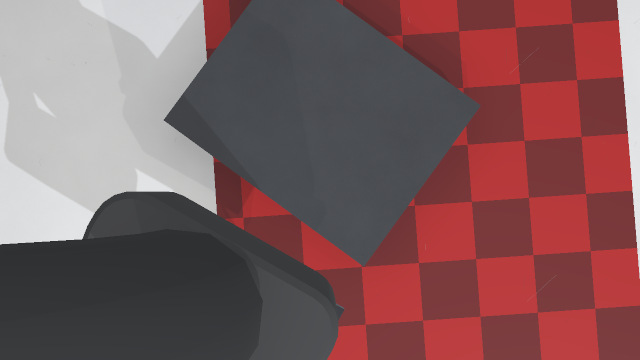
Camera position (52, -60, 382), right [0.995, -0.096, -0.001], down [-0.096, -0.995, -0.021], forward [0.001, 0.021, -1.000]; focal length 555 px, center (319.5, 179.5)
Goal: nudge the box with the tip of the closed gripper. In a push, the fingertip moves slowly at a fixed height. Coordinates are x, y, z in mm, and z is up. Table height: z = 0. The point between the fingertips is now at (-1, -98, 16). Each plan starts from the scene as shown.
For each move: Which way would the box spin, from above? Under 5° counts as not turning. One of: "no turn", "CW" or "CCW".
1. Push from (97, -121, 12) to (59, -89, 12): CW
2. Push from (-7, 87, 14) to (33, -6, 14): CCW
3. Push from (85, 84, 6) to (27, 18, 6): CCW
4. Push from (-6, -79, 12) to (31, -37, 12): no turn
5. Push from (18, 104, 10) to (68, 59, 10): CW
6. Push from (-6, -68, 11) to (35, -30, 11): no turn
